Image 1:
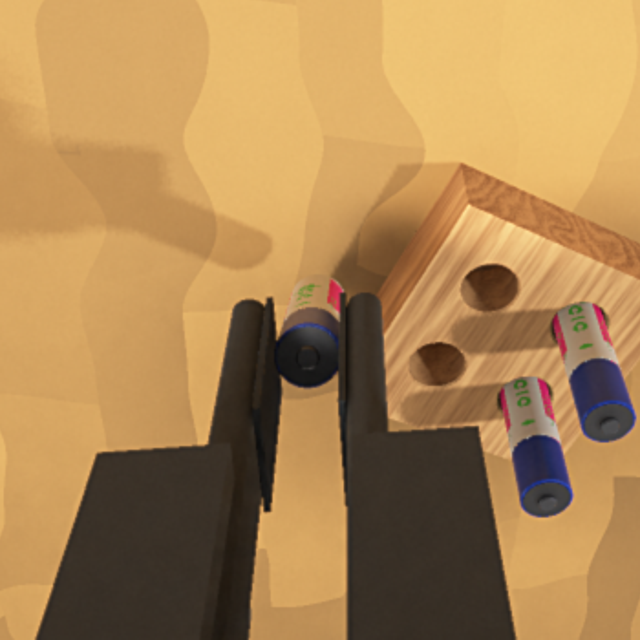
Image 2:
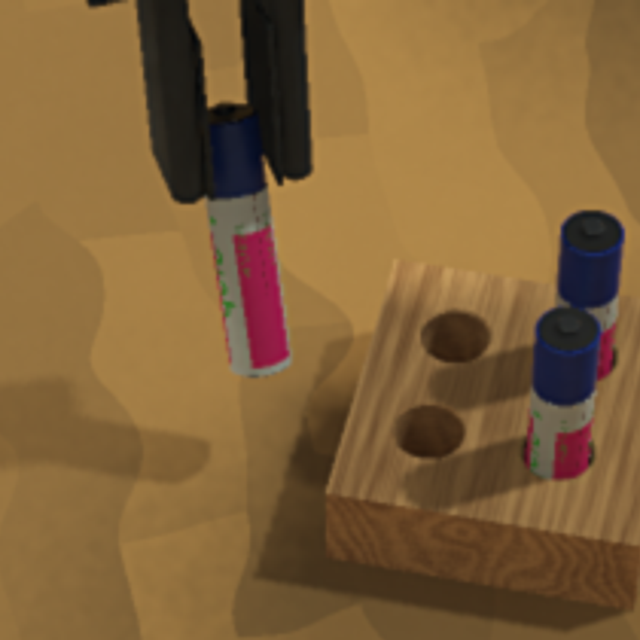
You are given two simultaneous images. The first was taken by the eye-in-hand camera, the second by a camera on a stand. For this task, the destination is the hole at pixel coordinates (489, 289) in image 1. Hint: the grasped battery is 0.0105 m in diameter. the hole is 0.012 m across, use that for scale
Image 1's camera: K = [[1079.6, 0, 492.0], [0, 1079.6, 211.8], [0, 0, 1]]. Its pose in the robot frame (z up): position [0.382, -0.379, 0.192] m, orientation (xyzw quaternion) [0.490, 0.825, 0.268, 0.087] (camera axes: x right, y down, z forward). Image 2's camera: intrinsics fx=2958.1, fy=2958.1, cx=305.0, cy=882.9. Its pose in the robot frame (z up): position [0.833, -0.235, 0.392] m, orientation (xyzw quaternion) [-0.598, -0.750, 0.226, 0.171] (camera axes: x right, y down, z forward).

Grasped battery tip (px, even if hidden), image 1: [318, 300]
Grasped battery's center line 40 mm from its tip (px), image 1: [309, 350]
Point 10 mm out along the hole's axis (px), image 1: [495, 319]
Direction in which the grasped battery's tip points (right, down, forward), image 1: [-0.12, -0.12, 0.99]
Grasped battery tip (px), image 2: [261, 365]
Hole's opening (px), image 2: [455, 335]
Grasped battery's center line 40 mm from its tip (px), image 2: [228, 136]
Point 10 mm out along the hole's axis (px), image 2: [456, 294]
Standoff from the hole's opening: 0.2 cm
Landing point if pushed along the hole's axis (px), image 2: [261, 374]
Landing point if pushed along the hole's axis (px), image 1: [318, 293]
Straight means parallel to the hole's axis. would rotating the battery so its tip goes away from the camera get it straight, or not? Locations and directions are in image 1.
no
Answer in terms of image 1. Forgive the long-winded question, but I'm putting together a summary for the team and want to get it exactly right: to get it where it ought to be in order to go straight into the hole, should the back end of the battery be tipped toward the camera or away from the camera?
Away
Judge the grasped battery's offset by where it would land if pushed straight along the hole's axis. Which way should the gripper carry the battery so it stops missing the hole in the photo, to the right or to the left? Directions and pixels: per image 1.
It should carry it to the right.
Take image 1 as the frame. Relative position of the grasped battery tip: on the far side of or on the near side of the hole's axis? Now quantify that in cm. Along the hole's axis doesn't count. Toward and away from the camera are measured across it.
Near side, 0.3 cm
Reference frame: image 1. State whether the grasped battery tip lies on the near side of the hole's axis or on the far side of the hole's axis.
Near side
